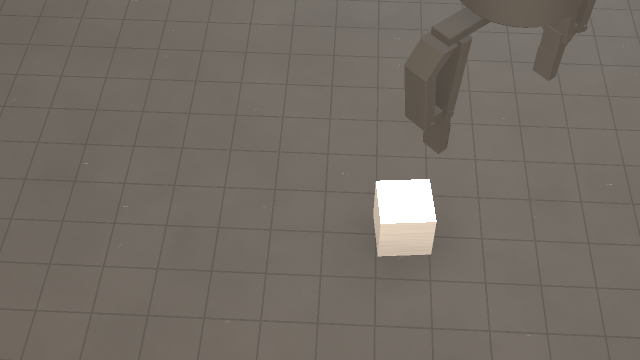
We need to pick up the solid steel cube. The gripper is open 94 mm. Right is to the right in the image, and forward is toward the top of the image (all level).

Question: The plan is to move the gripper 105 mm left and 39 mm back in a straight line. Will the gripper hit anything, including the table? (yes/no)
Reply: no
